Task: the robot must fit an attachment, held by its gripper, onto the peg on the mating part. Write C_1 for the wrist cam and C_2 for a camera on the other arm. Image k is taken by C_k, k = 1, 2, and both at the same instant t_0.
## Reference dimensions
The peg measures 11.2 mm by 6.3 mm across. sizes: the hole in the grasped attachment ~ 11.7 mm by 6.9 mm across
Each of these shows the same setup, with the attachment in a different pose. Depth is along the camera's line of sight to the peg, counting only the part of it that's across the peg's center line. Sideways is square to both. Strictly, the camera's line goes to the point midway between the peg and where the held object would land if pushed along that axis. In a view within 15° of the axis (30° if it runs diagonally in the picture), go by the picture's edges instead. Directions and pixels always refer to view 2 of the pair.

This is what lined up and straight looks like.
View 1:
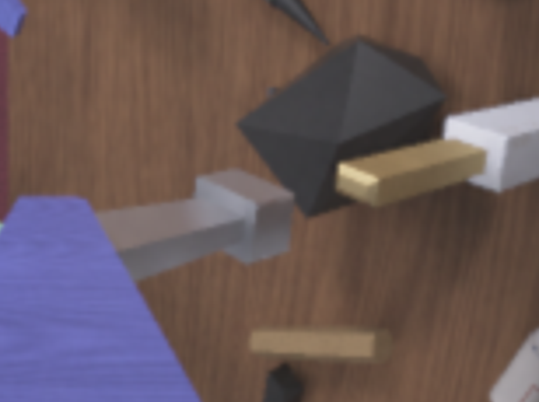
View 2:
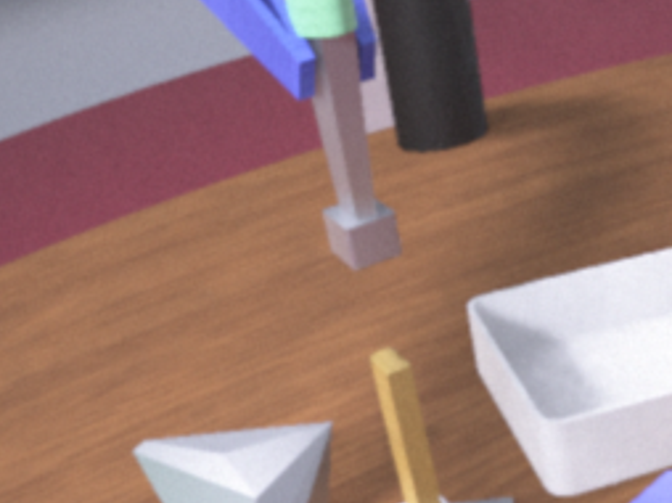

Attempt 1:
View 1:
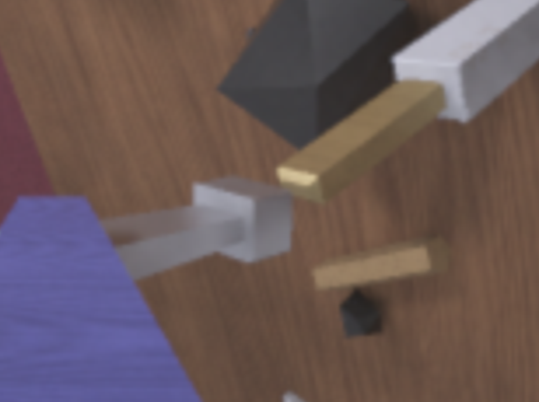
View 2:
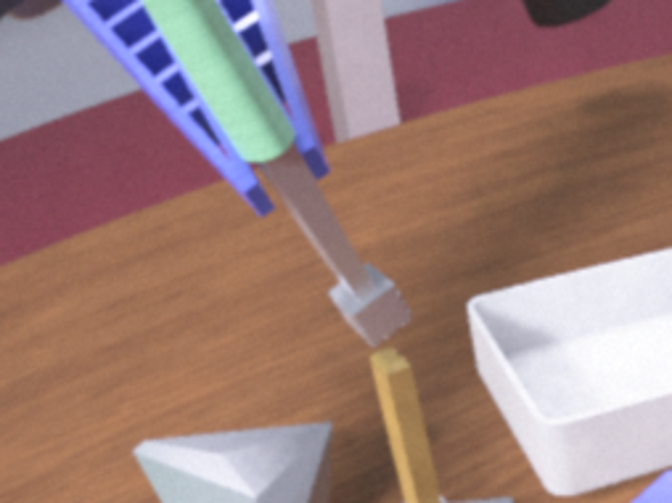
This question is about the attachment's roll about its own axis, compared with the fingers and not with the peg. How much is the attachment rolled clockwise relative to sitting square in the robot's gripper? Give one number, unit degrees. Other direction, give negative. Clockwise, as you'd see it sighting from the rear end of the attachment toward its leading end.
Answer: -8
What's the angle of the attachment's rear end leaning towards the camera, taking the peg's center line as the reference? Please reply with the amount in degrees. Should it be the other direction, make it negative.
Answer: 5
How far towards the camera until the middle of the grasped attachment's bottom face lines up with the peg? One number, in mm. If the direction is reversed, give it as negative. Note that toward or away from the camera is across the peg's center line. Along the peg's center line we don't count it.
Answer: -0.1
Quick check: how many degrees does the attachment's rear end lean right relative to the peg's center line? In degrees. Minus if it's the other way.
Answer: -18
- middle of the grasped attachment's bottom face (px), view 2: (380, 320)
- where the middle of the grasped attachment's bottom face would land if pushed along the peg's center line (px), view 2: (388, 355)

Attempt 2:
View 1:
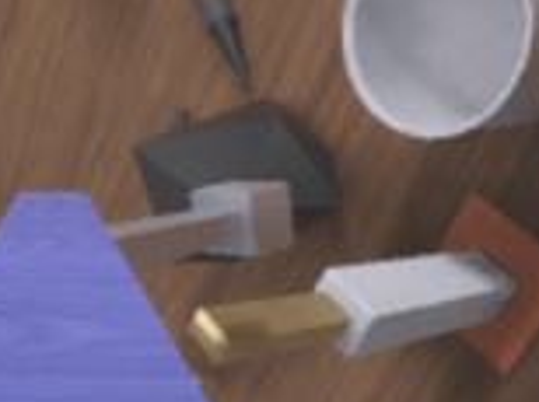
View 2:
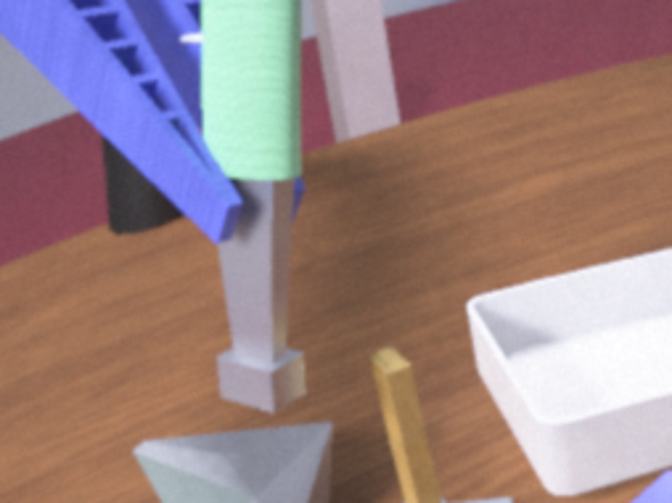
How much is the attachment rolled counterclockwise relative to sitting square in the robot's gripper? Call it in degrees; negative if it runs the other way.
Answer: 18
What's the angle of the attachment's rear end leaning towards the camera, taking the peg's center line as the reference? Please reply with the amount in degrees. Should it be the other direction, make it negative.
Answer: -3
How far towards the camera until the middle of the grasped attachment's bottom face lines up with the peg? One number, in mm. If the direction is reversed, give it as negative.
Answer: -7.2
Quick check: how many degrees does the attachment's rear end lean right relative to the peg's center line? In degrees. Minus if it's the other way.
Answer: 11
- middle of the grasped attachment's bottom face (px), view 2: (262, 395)
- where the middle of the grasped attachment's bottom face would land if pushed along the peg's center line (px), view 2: (265, 405)

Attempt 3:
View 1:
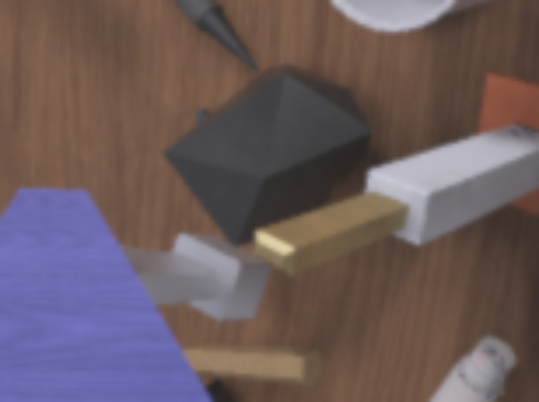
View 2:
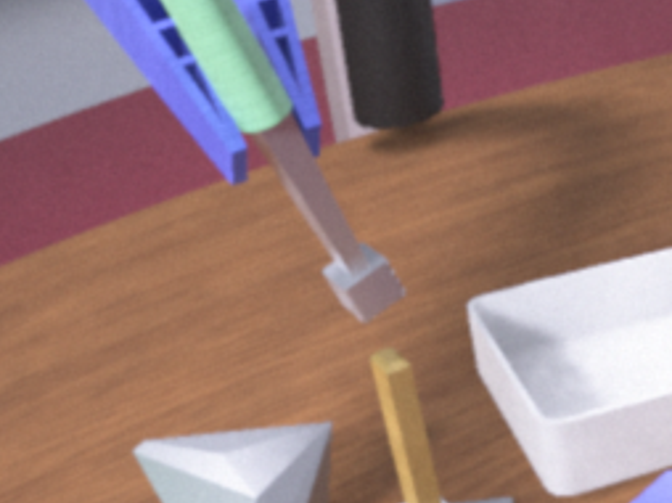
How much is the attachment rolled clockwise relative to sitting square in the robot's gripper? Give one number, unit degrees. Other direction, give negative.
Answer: 1
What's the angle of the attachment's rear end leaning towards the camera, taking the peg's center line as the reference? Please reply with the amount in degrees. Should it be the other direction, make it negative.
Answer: 4
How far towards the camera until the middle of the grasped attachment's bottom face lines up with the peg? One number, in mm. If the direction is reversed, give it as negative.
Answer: 2.7
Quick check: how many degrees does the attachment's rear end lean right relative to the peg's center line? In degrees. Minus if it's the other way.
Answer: -17
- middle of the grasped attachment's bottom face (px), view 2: (373, 298)
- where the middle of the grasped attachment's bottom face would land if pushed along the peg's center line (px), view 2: (385, 351)

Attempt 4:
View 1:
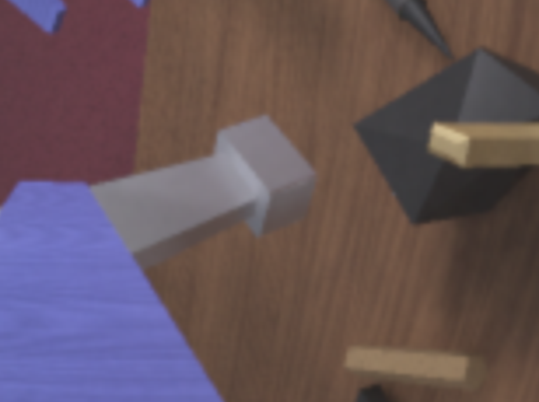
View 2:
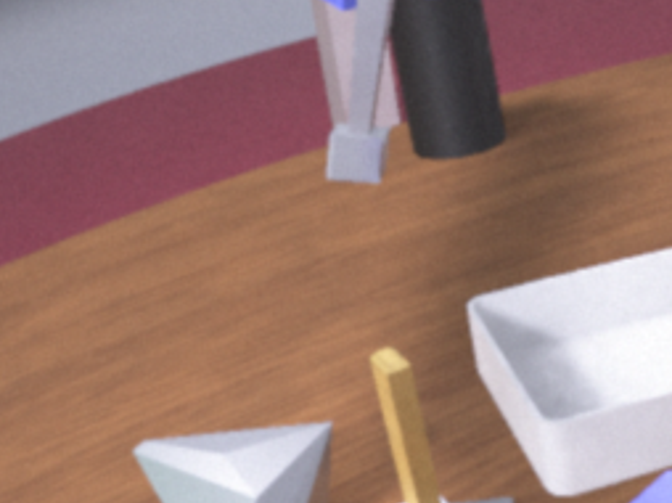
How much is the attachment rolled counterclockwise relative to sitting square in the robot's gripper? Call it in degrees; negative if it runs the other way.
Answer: -25
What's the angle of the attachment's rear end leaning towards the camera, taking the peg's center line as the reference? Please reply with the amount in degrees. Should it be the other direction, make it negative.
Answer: -6
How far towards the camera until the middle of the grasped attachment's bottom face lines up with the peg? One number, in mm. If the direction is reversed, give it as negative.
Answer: 4.5
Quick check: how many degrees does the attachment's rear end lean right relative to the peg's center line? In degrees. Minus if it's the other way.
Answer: 16
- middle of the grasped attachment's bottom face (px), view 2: (356, 174)
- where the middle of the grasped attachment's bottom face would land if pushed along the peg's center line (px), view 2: (392, 346)

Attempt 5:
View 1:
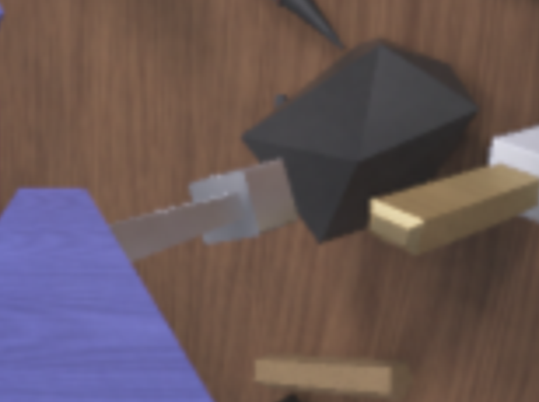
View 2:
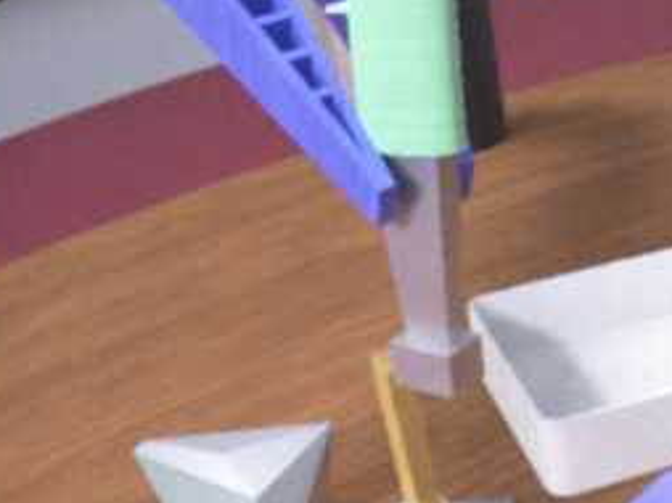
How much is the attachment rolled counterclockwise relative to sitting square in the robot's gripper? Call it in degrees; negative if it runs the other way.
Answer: 27
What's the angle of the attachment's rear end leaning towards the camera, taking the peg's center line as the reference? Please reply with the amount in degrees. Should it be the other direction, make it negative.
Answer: -1
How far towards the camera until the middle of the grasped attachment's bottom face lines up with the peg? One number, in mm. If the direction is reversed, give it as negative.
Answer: -25.4
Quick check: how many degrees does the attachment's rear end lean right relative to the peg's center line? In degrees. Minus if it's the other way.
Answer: 4
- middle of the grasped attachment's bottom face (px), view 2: (440, 379)
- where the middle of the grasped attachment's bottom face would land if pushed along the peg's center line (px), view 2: (443, 397)
